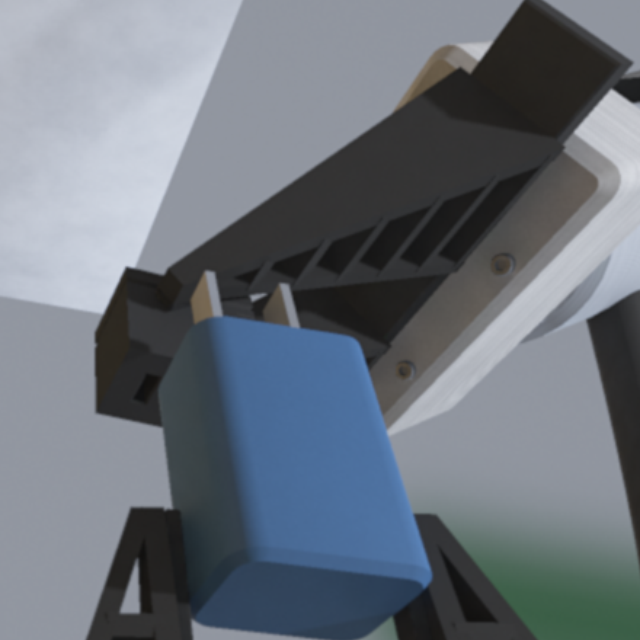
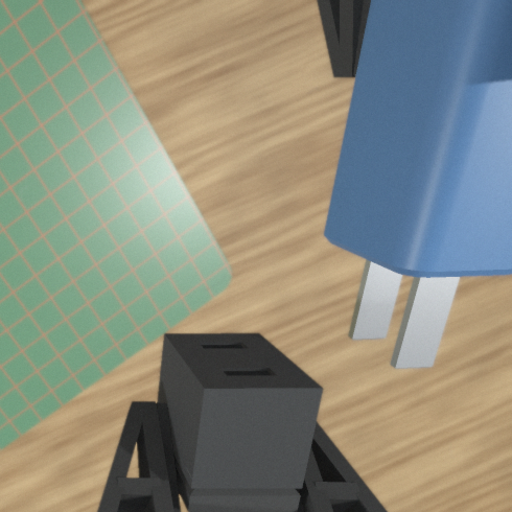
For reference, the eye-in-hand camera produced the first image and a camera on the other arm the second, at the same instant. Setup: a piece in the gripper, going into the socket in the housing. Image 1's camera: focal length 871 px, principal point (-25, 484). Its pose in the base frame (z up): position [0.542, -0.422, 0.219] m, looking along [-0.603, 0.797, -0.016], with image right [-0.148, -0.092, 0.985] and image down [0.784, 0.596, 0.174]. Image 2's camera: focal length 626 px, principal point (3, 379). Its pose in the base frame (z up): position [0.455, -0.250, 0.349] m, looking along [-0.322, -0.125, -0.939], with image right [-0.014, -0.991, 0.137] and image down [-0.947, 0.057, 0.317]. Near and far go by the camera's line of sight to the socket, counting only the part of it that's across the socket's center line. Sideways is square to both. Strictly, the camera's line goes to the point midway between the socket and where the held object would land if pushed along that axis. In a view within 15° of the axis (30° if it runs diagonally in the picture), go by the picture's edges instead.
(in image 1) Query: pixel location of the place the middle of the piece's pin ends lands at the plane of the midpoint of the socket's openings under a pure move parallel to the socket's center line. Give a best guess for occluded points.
(238, 288)
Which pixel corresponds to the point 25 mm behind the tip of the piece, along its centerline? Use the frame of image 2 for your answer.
(426, 206)
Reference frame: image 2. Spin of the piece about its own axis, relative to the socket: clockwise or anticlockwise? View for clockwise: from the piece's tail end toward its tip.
anticlockwise
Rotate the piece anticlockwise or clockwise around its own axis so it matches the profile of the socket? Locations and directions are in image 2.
clockwise
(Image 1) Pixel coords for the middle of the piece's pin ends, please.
(238, 290)
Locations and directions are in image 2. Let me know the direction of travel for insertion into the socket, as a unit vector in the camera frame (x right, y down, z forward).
[0.00, 0.92, 0.39]
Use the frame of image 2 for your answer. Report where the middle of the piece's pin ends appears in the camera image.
(387, 352)
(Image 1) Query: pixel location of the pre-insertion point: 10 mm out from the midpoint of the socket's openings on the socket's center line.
(181, 436)
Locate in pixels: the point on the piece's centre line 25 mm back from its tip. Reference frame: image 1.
(262, 405)
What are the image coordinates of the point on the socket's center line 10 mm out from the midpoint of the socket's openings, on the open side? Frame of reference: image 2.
(243, 301)
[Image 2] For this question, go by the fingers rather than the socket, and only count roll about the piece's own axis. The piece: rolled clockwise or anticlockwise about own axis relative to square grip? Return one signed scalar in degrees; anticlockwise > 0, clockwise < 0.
-10.3
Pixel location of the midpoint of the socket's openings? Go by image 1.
(177, 396)
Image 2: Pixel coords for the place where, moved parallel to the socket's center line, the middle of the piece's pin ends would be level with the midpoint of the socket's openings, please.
(386, 355)
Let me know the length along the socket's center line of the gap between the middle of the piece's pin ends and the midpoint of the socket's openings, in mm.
0
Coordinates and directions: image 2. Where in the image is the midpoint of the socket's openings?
(234, 357)
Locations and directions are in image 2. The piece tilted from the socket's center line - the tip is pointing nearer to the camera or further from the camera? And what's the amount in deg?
2.6 deg further
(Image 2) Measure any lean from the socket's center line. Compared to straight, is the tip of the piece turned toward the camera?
No
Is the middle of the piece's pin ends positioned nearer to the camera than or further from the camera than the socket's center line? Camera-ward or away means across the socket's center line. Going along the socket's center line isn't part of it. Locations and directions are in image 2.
further
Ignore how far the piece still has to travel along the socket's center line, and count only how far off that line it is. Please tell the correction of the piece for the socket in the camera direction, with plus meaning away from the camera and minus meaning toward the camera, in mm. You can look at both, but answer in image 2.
-13 mm
